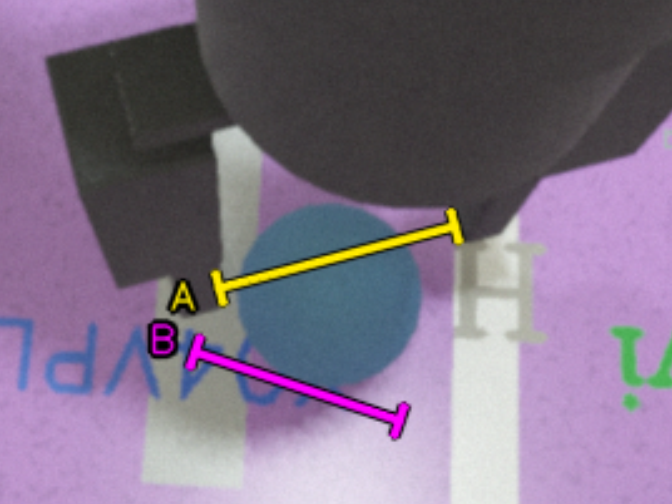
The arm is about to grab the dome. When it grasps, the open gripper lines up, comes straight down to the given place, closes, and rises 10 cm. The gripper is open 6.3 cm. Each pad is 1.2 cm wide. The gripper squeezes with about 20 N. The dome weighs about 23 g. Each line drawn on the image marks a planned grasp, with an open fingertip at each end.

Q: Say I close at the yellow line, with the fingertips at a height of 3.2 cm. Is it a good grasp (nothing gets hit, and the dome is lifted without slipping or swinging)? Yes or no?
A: No
